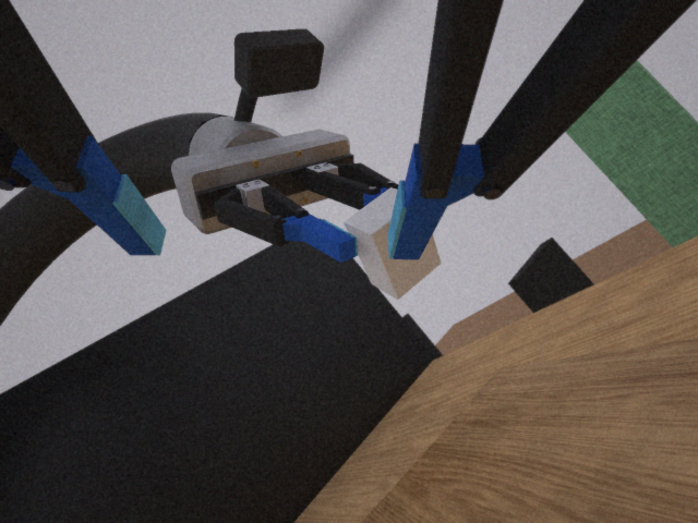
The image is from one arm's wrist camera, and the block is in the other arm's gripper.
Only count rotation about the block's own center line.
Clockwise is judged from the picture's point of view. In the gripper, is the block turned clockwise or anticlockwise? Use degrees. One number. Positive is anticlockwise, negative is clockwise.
18
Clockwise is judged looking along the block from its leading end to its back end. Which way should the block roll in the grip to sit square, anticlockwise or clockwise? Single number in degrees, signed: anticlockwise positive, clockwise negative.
-18
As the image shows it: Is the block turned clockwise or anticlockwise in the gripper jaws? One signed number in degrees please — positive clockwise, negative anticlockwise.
-18
